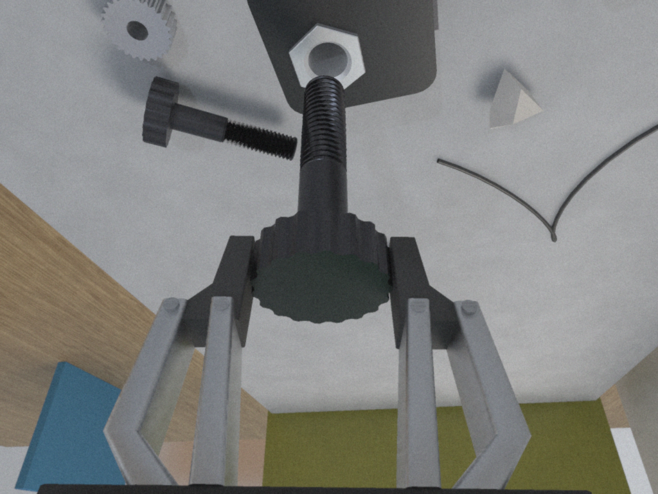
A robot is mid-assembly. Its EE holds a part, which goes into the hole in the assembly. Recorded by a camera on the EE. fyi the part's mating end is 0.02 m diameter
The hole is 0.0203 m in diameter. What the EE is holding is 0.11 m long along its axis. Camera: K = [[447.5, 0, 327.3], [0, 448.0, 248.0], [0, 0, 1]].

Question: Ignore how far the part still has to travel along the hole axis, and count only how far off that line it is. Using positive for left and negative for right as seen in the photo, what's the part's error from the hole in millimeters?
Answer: +1.4 mm
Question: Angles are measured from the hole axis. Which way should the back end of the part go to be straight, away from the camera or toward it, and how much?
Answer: Away from the camera, 2.2 degrees.
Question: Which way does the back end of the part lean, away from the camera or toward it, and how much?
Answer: Toward the camera, 2.2 degrees.
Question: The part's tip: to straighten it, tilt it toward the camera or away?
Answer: Toward, by 2.2°.
